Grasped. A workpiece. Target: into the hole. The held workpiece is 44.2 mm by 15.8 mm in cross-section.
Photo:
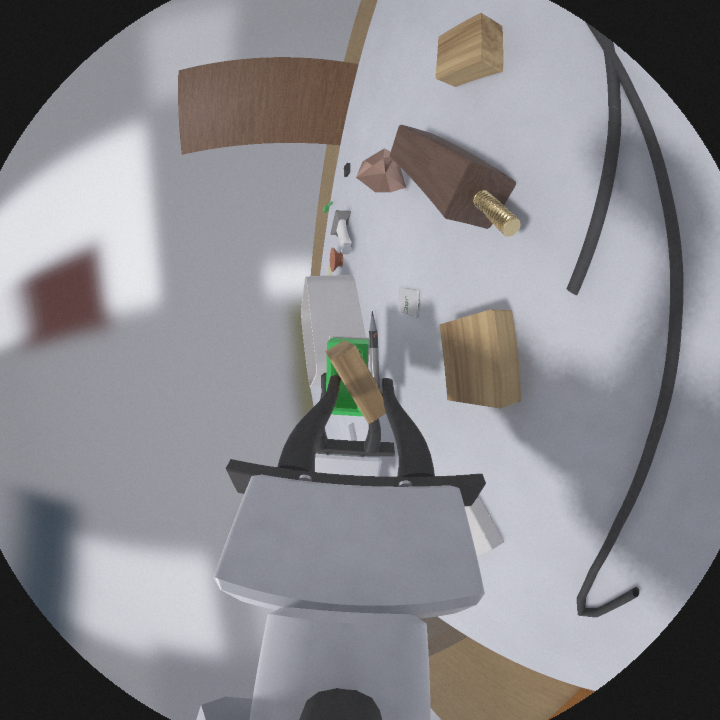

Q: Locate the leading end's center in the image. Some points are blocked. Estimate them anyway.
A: (349, 371)
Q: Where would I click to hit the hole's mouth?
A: (346, 381)
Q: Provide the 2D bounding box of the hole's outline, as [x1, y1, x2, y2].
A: [332, 349, 360, 410]
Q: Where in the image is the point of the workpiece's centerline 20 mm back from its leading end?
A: (354, 377)
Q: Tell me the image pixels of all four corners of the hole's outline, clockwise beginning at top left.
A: (334, 349), (360, 351), (357, 410), (332, 408)
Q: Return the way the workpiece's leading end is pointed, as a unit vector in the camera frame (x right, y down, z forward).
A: [-0.20, -0.15, 0.97]
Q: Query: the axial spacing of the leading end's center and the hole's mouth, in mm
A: 10.8
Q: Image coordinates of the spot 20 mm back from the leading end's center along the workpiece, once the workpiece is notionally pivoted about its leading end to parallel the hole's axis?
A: (347, 380)
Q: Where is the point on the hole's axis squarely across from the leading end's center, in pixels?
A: (345, 385)
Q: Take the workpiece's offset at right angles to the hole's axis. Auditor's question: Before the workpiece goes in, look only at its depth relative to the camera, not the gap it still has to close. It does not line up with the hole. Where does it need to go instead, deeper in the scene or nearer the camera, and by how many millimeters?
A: Deeper in the scene, 11.1 mm
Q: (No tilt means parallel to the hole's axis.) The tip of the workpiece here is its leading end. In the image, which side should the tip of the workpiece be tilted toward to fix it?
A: Right
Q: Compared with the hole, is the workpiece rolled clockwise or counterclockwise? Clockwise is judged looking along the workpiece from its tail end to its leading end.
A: Counterclockwise
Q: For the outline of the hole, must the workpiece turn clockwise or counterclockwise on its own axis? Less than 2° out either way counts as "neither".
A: Clockwise
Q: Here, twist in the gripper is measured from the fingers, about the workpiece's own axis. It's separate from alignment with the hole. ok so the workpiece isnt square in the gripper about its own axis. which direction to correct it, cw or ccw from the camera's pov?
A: cw
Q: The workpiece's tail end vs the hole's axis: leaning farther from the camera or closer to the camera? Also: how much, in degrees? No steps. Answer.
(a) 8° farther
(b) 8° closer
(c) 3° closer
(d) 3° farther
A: b
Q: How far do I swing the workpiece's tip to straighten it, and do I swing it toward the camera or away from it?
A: 8°, toward the camera
